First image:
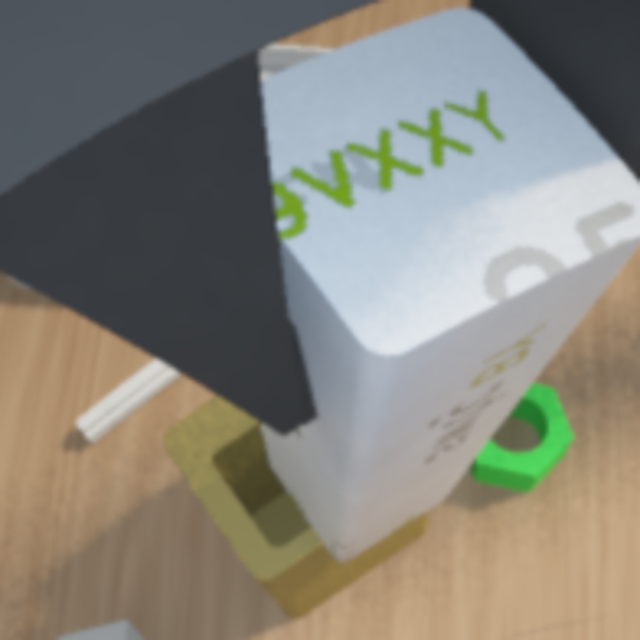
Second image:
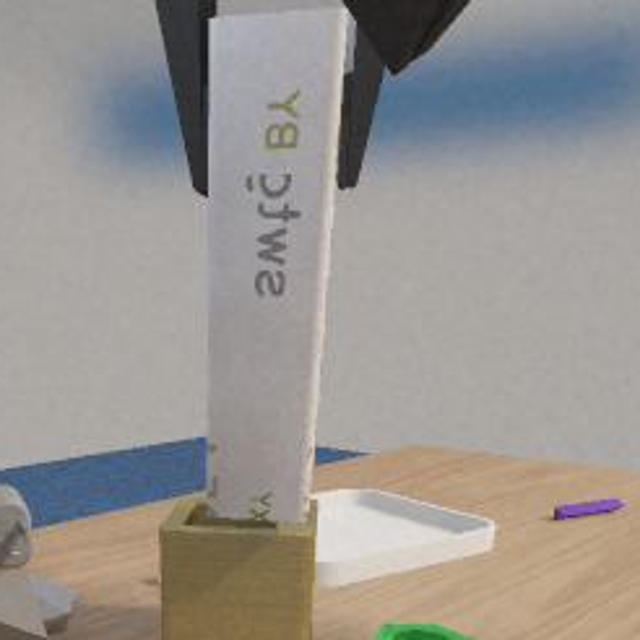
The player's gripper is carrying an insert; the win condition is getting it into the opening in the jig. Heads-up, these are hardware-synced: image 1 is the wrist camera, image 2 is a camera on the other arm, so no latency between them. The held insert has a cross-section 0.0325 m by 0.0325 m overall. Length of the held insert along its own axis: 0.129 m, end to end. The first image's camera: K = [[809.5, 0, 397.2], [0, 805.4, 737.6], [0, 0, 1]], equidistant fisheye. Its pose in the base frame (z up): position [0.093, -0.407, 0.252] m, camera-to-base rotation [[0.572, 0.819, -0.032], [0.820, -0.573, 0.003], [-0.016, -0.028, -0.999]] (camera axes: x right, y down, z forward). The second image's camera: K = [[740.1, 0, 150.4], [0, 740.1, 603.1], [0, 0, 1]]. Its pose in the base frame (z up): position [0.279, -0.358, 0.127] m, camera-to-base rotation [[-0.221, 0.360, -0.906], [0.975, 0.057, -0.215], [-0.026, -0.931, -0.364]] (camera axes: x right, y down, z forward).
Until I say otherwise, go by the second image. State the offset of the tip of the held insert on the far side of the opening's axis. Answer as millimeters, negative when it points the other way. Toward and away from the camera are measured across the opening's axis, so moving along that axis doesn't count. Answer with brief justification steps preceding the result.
The second image: tip at (260, 500), opening at (233, 515)
The first image: tip at (358, 475), opening at (293, 467)
Let g be the gap along the axis, d the offset away from the second image's camera, and s the offset to the right in the second image
s ≈ 9.2 mm
In the second image it looks 5.0 mm out along the axis: 0.97 g + 0.25 d = 5.0
In the first image it looks -7.6 mm out along the axis: 0.38 g + 0.87 d + 0.3 s = -7.6
Solving: g = 9.3 mm, d = -16.0 mm
Answer: -16.0
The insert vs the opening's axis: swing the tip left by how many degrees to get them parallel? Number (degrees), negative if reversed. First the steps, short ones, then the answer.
Tip at (260, 500)
50 mm back along its center line: (267, 348)
If it were straight, that would be at (264, 345)
The difference has a component of 2.0 px right
At about 3.25 px/mm, that's 2.0 / 3.25 = 0.6 mm
Its top leans asin(0.6 / 50) = 1° that way, so its tip points left
Answer: -1
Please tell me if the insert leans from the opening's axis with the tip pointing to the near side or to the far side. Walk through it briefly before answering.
If it were straight, the insert would be seen about 77° from end-on
It's seen about 67° from end-on
Its top leans 77 - 67 = 10° to the near side, so its tip points to the far side
Answer: Far side
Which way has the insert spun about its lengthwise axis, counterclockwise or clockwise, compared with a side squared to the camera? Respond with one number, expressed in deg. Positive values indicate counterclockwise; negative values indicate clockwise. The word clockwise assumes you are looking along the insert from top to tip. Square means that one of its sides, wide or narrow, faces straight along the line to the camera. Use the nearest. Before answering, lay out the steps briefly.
Across its tip, its midline runs from (213, 497) to (308, 503)
Square to the camera, that would run from (212, 499) to (309, 501)
So it's rolled about 5° clockwise
Answer: -5
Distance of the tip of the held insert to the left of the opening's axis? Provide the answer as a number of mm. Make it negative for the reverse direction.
-9.2
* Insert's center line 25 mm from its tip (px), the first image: (364, 447)
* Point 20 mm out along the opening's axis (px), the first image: (281, 437)
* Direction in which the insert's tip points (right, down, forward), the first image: [-0.10, -0.08, 0.99]
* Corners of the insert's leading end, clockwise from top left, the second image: (220, 480), (311, 485), (306, 523), (205, 516)
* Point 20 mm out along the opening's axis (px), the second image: (234, 460)
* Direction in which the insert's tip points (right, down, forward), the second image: [0.03, 0.86, 0.51]
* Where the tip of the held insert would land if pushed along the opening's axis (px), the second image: (259, 527)
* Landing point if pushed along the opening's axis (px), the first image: (360, 487)
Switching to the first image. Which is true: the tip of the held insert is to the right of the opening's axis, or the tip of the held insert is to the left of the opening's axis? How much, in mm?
14.9 mm right
